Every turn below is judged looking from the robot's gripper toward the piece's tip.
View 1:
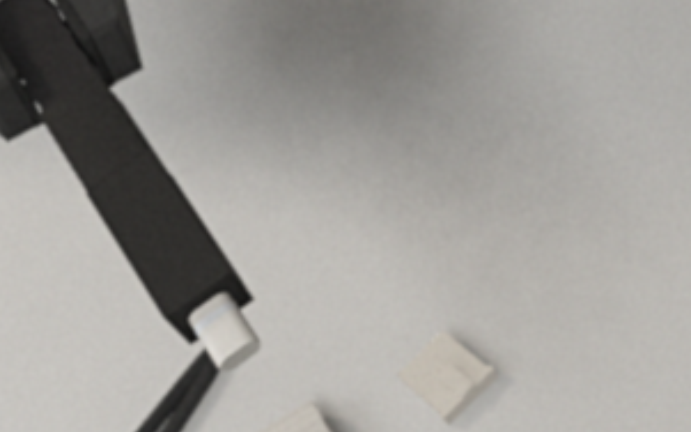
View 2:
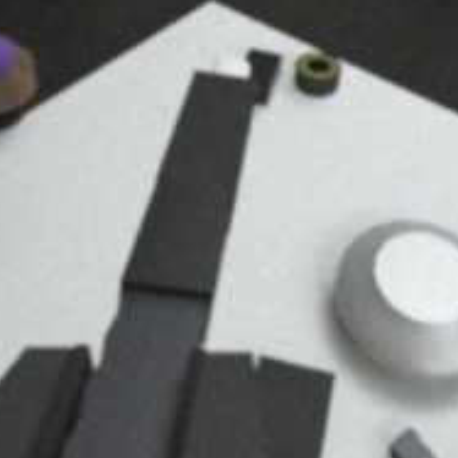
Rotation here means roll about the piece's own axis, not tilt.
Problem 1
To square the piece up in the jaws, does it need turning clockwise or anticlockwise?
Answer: anticlockwise
